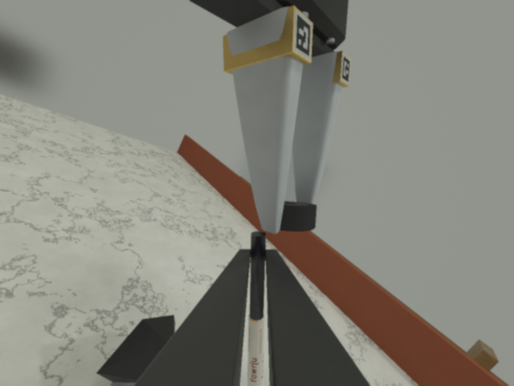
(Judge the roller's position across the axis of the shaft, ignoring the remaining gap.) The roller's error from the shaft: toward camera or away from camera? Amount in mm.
Away from camera, 11.1 mm.

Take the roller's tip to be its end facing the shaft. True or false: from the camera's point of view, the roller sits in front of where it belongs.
False

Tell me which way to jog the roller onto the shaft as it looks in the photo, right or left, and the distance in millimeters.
Left, 18.7 millimeters

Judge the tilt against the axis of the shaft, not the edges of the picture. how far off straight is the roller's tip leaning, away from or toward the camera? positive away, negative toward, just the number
-6.2°

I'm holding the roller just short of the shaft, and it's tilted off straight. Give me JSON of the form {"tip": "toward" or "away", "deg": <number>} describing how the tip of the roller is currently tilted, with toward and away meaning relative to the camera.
{"tip": "toward", "deg": 6.2}
